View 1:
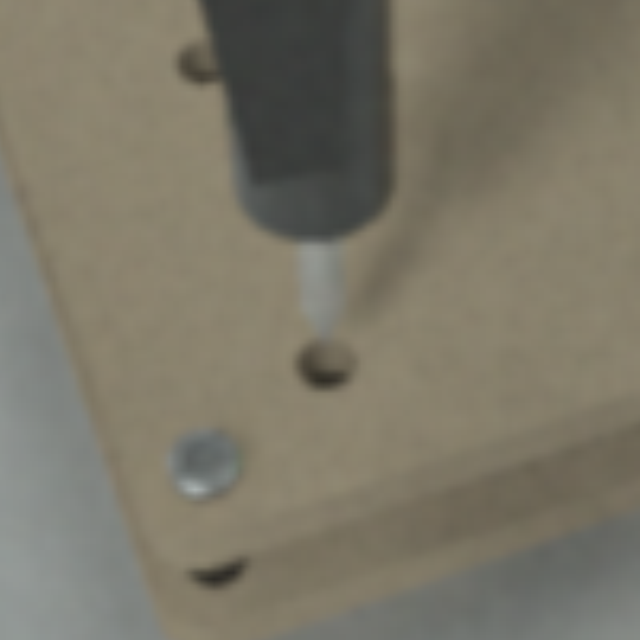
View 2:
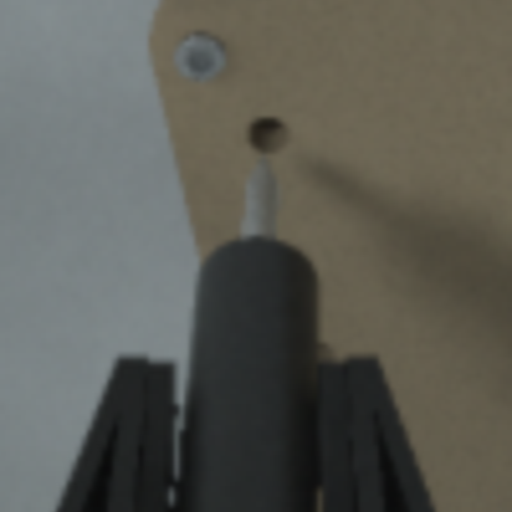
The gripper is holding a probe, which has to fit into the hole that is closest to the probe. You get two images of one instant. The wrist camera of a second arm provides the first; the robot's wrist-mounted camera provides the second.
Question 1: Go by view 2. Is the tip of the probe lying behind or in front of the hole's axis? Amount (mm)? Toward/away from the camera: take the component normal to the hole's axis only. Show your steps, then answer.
View 2: tip at [263, 157], hole at [268, 135]
View 1: tip at [325, 338], hole at [326, 363]
Let g be the gap along the axis, d the offset away from view 2's camera, and s the offset to the right in view 2
s ≈ -0.4 mm
In view 2 it looks 2.3 mm out along the axis: 0.56 g + 0.83 d = 2.3
In view 1 it looks 0.1 mm across the axis (right is positive): 1.0 d - 0.06 s = 0.1
Solving: g = 4.0 mm, d = 0.1 mm
Answer: 0.1 mm behind
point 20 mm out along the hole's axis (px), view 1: [317, 214]
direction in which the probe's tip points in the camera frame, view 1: [0.01, 0.69, 0.72]
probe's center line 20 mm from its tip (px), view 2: [257, 277]
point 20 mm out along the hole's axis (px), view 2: [263, 250]
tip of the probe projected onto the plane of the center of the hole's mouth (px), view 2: [265, 135]
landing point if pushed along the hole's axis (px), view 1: [327, 368]
